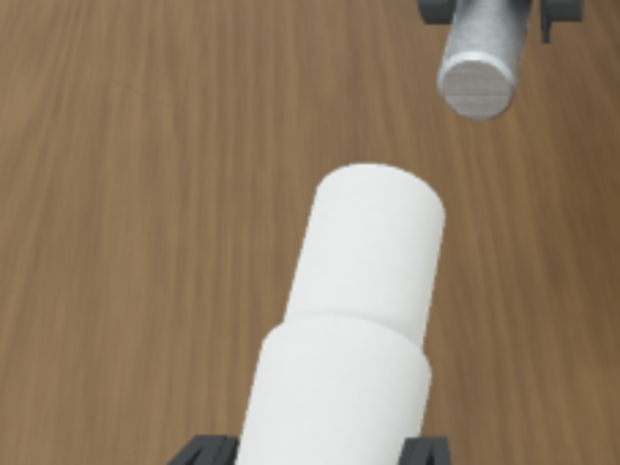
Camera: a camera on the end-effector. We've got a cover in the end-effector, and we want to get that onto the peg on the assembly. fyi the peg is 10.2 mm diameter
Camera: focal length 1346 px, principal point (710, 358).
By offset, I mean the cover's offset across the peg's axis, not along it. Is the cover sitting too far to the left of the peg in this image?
Yes

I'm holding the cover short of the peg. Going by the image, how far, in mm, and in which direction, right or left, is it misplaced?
7 mm, left

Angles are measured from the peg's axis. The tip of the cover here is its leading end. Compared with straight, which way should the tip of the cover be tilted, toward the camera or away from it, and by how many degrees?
Away from the camera, 11°

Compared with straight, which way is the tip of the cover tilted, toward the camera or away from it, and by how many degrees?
Toward the camera, 11°

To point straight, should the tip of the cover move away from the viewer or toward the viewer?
away
